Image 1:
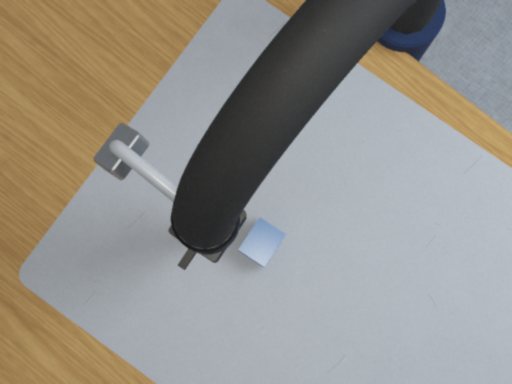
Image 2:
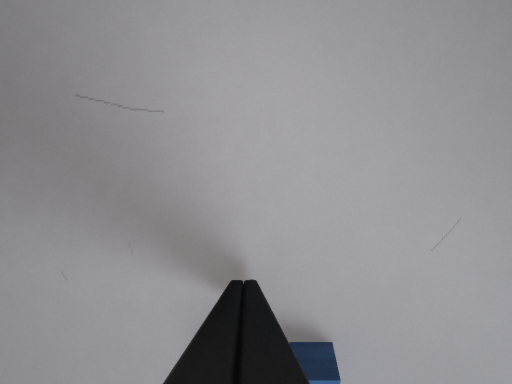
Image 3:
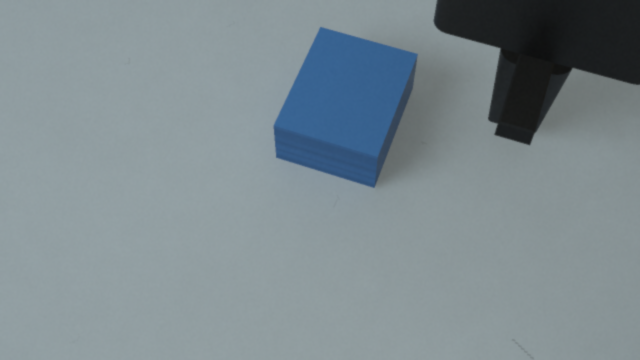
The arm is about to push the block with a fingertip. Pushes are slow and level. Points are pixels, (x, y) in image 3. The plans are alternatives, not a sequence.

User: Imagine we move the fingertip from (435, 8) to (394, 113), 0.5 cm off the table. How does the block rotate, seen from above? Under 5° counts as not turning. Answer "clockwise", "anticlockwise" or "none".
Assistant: clockwise

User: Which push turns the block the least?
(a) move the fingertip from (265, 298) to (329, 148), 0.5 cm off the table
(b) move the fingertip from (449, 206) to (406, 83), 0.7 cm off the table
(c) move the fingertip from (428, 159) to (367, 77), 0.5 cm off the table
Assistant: (a)

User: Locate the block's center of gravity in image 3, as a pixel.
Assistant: (346, 105)

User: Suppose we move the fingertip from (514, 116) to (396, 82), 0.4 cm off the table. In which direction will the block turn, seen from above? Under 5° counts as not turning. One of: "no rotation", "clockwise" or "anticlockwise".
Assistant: anticlockwise

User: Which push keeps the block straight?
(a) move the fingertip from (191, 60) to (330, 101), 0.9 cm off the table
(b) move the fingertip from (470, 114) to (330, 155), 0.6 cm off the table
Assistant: (a)

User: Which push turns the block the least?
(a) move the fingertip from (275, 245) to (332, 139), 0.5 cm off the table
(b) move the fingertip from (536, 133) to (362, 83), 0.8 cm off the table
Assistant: (a)
